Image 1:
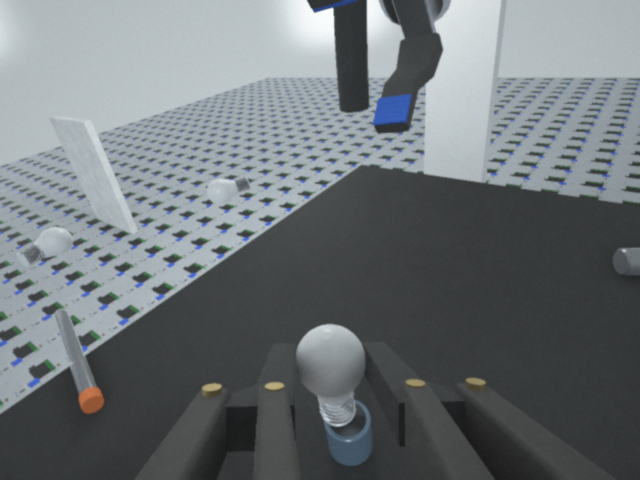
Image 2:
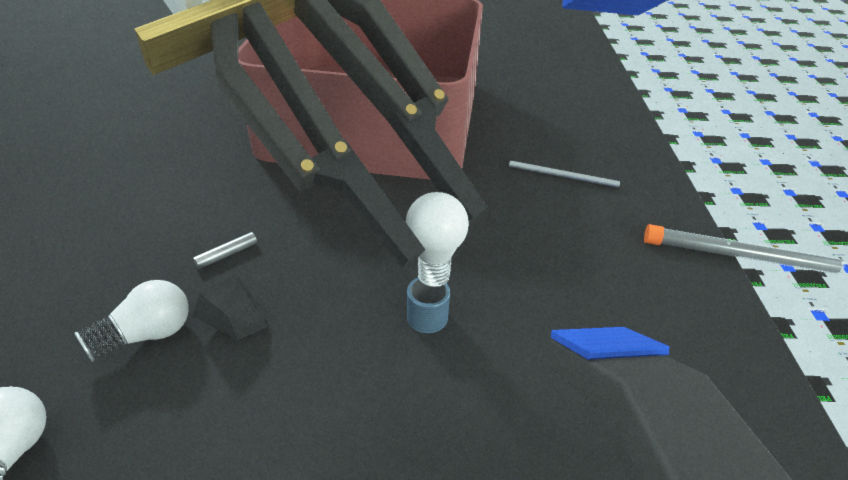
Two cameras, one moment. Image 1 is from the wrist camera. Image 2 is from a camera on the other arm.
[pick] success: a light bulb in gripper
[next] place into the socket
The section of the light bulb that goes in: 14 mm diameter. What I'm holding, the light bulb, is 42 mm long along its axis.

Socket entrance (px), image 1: [347, 418]
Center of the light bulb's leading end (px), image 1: [338, 411]
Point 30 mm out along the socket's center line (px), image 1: [340, 369]
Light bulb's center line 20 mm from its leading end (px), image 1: [333, 378]
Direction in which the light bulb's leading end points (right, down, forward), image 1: [0.13, 0.84, 0.53]
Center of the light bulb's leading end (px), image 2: [433, 276]
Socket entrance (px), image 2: [428, 290]
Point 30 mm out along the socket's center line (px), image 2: [431, 239]
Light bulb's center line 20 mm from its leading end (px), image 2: [435, 241]
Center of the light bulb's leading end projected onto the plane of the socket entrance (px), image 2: [433, 286]
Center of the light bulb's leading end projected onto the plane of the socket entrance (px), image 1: [339, 420]
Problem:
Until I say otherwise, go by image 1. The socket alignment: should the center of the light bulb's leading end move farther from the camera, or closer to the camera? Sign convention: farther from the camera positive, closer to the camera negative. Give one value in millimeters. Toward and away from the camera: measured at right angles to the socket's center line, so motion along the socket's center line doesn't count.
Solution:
0.5
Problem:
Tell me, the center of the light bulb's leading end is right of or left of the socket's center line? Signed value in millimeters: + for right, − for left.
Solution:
-3.2
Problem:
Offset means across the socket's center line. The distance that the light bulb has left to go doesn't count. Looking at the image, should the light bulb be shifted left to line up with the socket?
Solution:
No
